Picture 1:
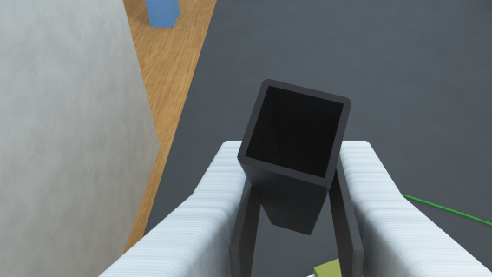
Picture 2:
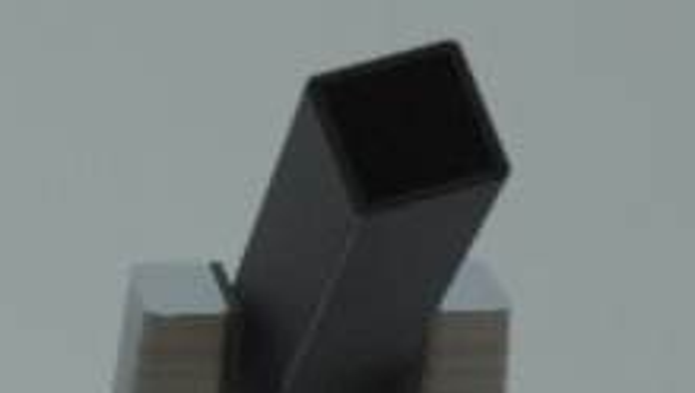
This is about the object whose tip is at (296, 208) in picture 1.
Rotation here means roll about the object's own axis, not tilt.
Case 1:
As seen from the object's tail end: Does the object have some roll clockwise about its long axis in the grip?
yes
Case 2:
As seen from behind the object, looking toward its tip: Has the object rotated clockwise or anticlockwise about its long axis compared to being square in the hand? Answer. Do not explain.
clockwise
